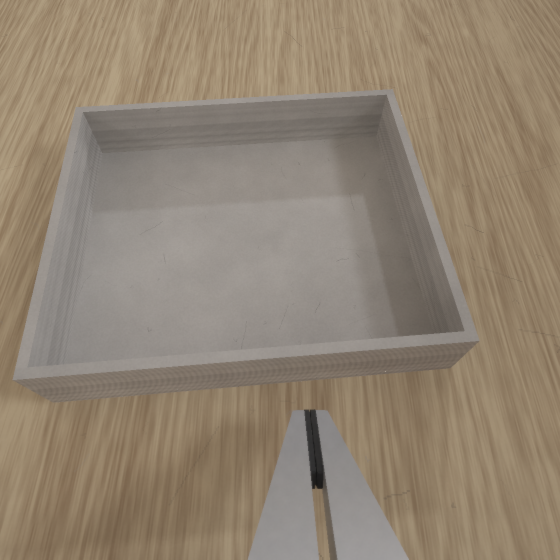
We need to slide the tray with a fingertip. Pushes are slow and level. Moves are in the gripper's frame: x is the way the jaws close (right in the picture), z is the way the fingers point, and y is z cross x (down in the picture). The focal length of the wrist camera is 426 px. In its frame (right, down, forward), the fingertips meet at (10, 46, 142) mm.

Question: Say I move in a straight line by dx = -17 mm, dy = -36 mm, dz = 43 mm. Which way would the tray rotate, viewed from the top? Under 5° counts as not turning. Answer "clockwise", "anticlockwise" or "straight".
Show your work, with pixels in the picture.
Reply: The push goes from (309, 416) to (262, 273).
In the picture, it goes mostly up.
The center of mass is at (246, 233). Projected to the push's height, it's at (244, 216).
The push's line passes through the center of mass.
Pushing up, through the center of mass, slides it with almost no turn.
Answer: straight

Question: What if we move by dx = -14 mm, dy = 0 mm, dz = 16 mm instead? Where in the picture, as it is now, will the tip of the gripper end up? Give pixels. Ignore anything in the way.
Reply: (268, 388)

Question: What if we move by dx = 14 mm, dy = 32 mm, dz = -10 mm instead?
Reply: (351, 513)

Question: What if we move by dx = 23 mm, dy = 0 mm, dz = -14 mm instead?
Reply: (388, 446)
